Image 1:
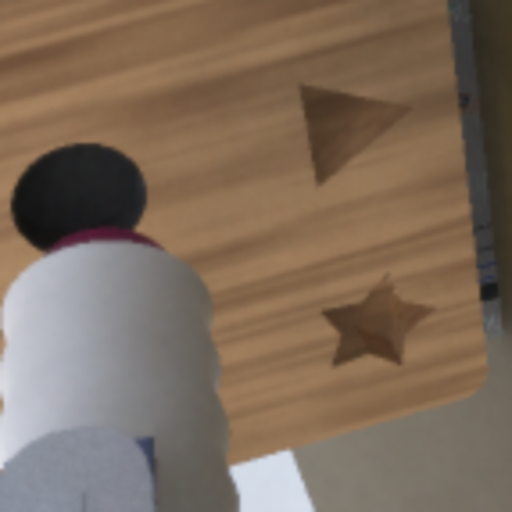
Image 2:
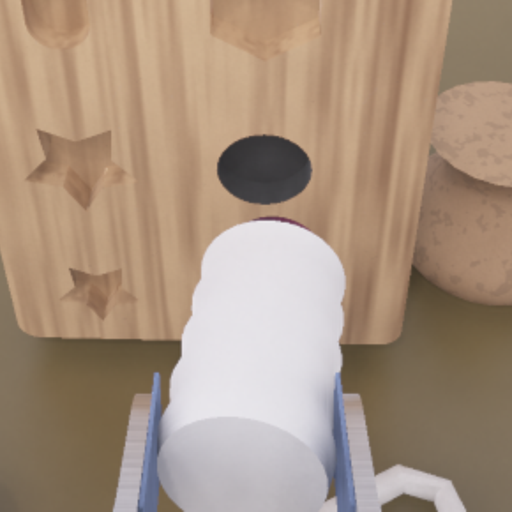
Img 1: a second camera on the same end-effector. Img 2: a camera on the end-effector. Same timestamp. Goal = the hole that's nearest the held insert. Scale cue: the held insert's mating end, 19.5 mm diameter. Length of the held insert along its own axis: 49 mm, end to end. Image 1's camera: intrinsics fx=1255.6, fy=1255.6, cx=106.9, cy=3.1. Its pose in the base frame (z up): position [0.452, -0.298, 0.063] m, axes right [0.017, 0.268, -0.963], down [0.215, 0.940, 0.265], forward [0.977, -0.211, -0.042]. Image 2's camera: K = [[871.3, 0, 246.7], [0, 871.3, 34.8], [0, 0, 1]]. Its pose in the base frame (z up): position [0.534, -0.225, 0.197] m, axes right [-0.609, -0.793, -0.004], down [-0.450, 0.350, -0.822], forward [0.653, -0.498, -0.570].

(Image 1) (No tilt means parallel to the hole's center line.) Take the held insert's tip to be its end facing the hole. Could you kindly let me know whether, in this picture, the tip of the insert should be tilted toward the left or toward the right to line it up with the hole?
The tip should be tilted toward the left.
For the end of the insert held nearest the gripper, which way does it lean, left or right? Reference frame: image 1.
left
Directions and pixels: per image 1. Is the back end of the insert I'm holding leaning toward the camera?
No.
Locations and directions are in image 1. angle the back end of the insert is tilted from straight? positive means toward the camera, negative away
-6°
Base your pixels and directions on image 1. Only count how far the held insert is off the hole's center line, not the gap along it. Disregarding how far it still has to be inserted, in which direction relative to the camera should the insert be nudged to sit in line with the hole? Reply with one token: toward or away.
away
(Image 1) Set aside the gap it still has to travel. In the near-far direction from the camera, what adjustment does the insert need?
Move it farther from the camera.
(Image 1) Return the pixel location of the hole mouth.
(79, 201)
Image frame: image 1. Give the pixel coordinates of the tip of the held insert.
(105, 279)
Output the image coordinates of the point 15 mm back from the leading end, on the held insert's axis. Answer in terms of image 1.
(109, 368)
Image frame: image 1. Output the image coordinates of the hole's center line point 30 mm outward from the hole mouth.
(111, 335)
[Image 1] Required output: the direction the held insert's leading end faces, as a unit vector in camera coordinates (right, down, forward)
[-0.03, -0.55, 0.83]
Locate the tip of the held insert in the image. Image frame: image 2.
(276, 254)
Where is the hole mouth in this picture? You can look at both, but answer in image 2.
(264, 170)
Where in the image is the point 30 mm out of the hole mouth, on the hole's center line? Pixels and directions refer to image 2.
(262, 283)
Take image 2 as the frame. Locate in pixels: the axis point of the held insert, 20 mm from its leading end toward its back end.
(264, 330)
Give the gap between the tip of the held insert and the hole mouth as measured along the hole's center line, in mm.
22.2
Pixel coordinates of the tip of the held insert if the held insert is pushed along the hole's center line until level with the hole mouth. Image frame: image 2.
(276, 174)
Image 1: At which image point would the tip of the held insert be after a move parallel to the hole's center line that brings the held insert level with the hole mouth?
(82, 185)
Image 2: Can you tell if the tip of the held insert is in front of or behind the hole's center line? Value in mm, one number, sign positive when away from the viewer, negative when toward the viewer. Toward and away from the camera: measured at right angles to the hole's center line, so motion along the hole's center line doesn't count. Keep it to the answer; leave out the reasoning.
1.1
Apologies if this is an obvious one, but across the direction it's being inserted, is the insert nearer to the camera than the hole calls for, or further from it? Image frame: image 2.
further
